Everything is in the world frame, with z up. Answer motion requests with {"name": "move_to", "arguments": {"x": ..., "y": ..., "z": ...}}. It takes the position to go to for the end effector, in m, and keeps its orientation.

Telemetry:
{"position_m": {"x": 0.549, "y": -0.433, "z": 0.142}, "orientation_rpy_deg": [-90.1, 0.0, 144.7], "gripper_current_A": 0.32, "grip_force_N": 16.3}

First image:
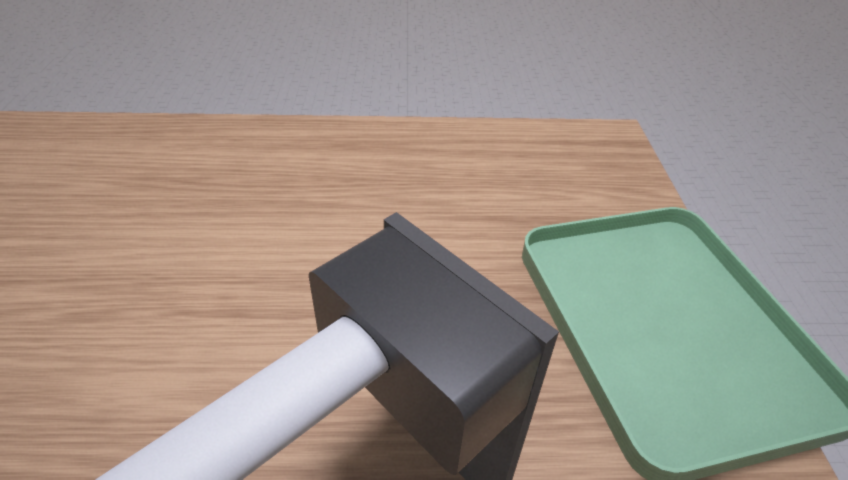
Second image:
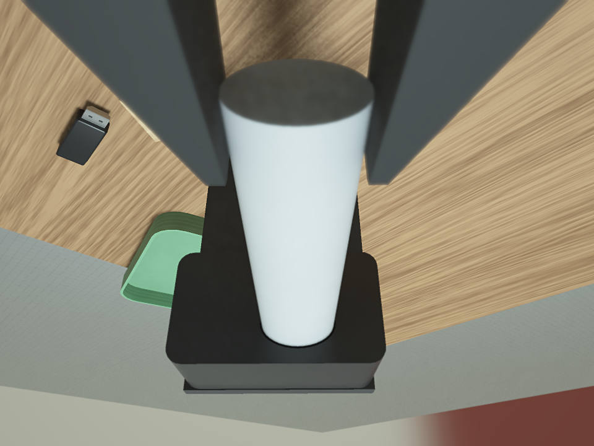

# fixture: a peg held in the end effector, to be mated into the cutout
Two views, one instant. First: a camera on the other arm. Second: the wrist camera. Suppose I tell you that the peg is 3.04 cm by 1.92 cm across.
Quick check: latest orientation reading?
[-90.1, 0.0, 144.7]
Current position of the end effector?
{"x": 0.549, "y": -0.433, "z": 0.142}
